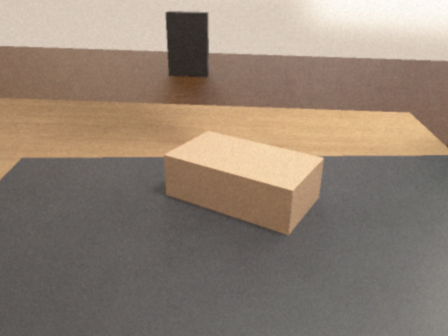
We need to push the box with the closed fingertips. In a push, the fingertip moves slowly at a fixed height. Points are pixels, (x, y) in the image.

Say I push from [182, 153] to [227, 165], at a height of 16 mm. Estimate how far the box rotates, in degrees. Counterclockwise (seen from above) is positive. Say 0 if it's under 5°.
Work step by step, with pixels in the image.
In the image, it goes mostly right.
The center of mass is at [243, 176]. Projected to the push's height, it's at [243, 181].
The push's line passes above the center of mass.
Pushing right, above the center of mass, turns it clockwise.
Answer: -9
